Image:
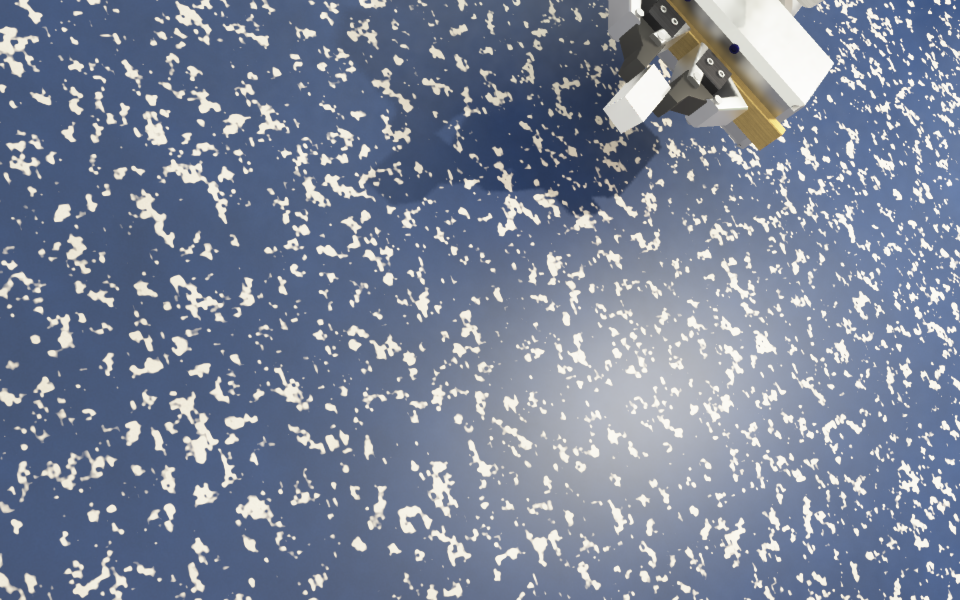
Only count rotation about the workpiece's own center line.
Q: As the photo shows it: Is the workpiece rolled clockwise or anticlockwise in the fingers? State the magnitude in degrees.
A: clockwise, 7°
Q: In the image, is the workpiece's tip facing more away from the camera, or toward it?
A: toward
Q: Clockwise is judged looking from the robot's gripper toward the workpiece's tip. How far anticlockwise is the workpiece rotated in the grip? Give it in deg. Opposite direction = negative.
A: 7
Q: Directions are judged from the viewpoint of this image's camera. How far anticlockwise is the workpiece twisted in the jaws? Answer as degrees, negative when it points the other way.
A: -7
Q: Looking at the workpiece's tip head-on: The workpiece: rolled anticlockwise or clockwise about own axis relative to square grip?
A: clockwise
